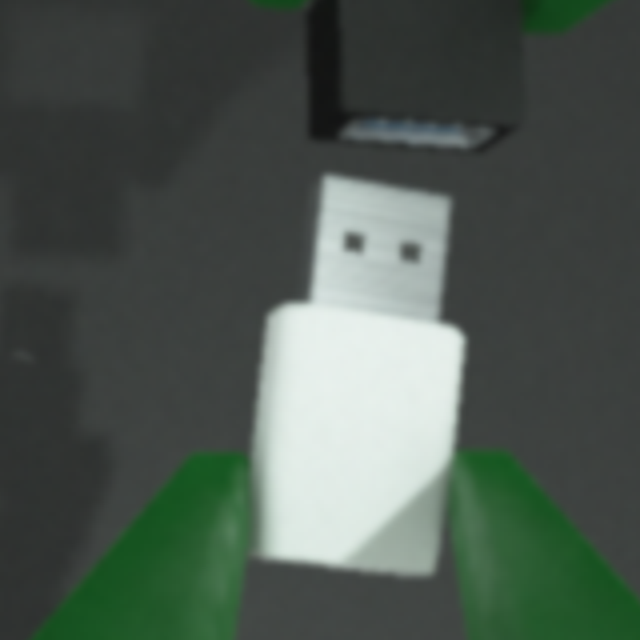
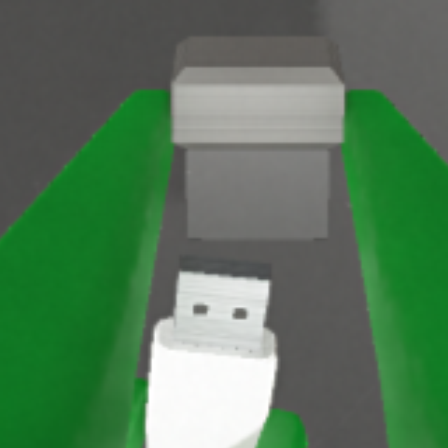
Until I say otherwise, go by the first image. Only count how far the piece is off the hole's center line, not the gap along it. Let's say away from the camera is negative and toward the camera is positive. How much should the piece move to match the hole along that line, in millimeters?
-3 mm
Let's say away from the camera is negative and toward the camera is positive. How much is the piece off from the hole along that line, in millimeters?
+3 mm
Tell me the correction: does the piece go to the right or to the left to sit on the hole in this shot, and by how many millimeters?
To the right, 3 millimeters
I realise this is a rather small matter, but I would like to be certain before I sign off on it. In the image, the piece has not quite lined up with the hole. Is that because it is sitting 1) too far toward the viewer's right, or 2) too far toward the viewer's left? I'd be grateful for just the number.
2
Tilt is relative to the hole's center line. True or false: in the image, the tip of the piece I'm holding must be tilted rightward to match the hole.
False
